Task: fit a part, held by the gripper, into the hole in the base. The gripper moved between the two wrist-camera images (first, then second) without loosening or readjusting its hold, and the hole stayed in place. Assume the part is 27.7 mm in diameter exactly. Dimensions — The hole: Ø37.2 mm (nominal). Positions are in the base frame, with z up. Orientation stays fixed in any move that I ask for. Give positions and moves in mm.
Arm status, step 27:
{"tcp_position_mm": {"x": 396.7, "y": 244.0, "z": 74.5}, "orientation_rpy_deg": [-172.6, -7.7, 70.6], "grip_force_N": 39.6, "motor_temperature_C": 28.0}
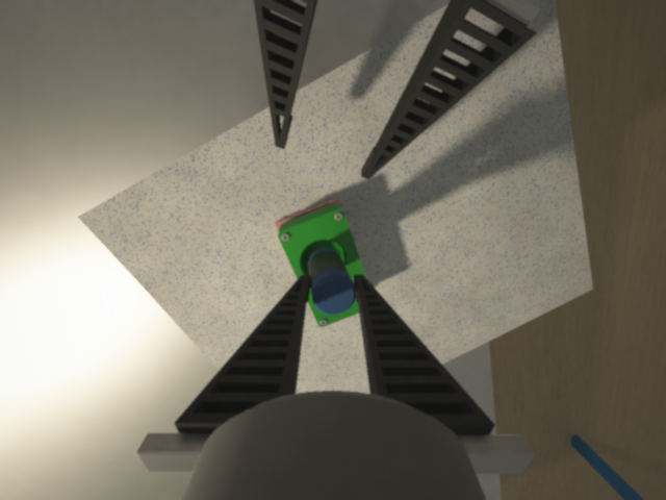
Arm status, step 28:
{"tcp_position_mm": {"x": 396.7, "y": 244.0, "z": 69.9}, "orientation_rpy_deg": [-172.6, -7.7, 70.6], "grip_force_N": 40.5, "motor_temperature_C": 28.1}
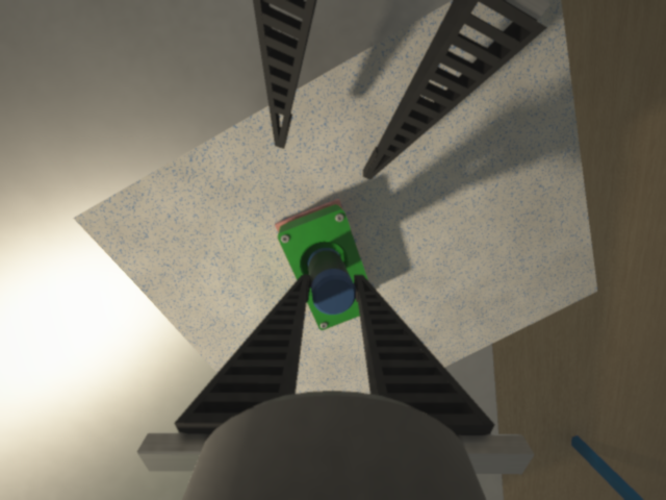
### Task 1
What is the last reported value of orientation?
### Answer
[-172.6, -7.7, 70.6]
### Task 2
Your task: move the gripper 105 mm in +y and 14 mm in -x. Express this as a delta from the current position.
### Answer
{"x": -14.0, "y": 105.0, "z": 0.0}
